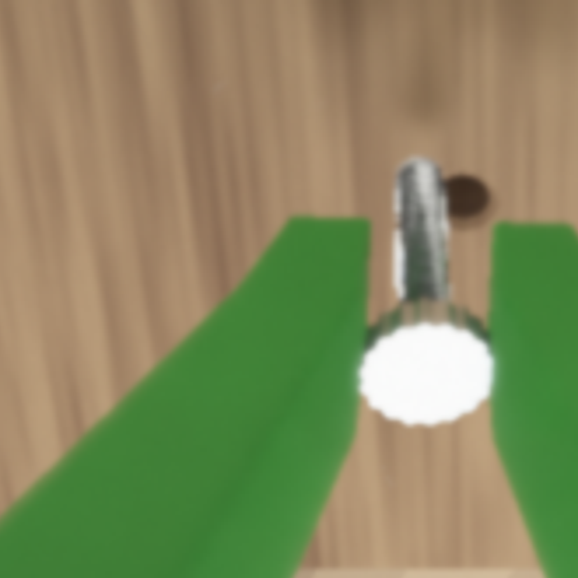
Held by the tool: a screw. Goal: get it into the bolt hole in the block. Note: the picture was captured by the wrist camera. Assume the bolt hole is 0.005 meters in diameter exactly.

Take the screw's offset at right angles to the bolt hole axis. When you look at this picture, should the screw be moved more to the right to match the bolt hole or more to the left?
right
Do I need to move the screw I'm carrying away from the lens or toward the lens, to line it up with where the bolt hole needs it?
I need to move it away from the lens.
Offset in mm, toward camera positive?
6.3 mm
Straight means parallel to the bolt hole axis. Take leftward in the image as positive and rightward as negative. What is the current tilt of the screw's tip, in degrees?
6°
